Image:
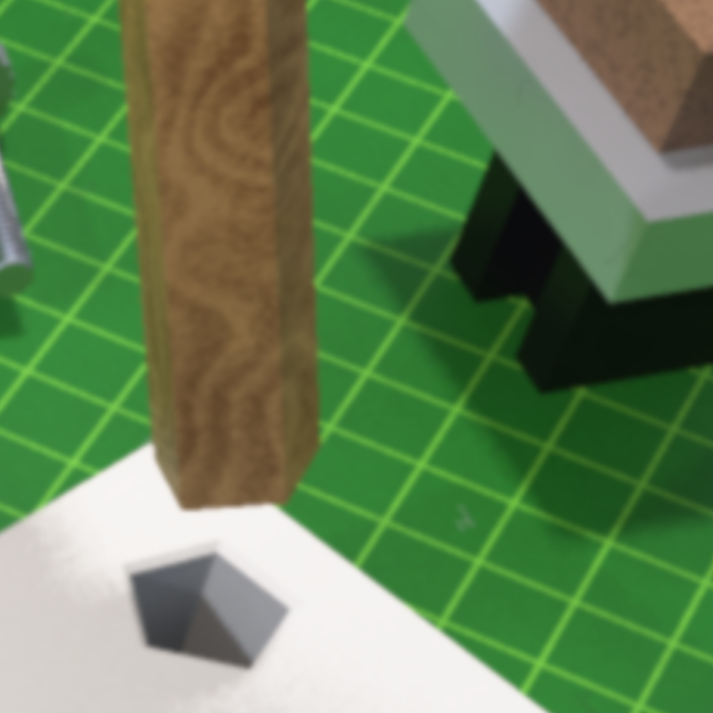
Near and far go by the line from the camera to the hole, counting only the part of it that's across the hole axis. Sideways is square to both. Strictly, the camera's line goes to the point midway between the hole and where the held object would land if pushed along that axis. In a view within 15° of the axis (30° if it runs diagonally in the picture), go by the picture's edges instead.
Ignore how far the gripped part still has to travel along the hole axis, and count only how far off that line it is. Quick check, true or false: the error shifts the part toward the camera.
False

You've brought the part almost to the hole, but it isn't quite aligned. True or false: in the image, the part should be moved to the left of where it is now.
False

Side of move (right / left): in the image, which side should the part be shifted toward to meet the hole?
Right

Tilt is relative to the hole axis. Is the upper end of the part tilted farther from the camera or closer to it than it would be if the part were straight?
farther

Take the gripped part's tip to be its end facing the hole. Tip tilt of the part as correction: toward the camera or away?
As correction, the tip should be tilted 4° away from the camera.

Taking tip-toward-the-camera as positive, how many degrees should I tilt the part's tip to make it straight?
-4 degrees

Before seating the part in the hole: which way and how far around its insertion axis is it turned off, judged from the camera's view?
counterclockwise 4°

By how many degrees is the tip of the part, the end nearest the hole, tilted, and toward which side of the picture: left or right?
19° to the right

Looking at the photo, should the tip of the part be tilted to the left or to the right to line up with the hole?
To the left.
